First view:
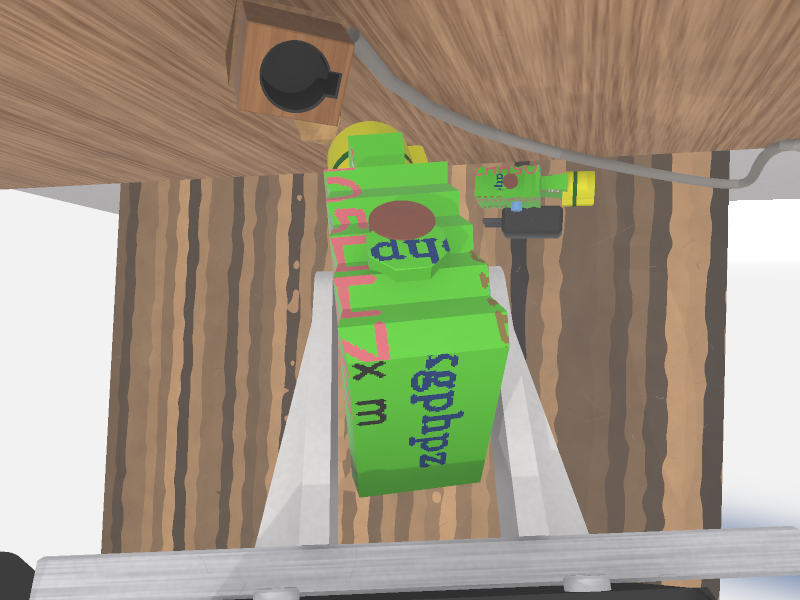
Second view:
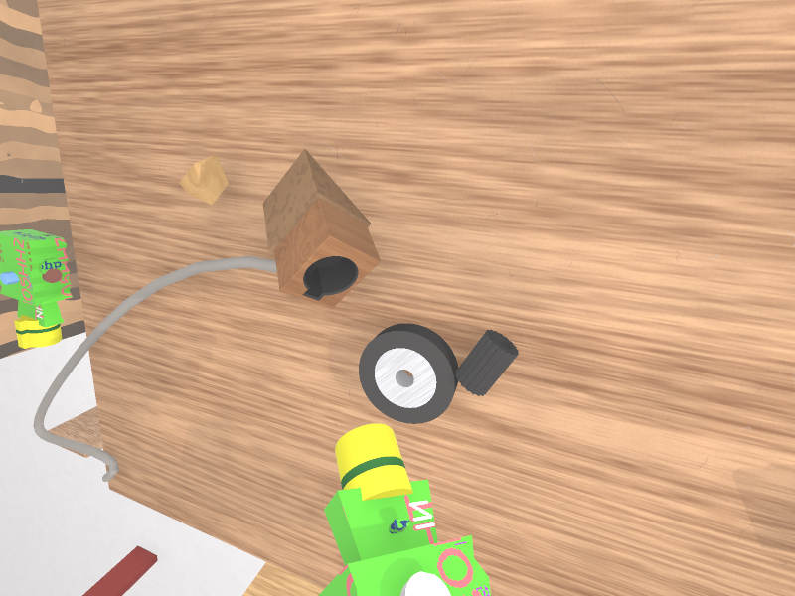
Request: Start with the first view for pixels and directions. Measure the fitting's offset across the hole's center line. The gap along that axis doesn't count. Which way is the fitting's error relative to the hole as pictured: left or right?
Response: Right
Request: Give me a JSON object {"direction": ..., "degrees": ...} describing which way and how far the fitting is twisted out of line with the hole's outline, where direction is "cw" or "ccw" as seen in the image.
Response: {"direction": "ccw", "degrees": 16}
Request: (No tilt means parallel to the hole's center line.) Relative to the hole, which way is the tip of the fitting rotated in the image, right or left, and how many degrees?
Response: Right, 8 degrees
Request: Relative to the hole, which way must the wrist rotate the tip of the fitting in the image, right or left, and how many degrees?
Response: Left, 8 degrees
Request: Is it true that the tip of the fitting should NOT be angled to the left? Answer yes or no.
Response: no
